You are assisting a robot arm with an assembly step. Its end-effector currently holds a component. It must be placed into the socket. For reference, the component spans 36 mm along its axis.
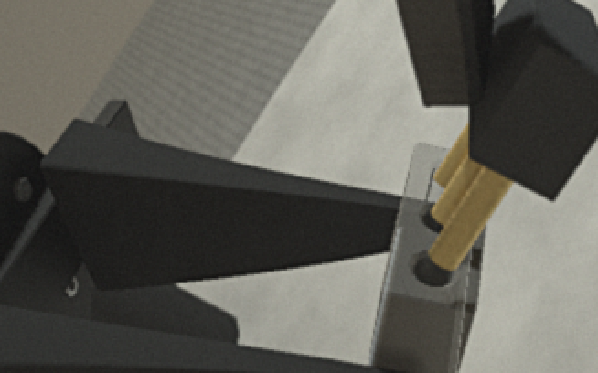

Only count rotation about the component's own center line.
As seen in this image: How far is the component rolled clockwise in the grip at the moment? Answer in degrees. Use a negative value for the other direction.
-9
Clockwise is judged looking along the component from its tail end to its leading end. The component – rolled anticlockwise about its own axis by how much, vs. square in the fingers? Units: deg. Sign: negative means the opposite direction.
9
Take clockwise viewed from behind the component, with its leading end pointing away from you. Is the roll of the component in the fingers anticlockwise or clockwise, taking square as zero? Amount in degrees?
anticlockwise, 9°
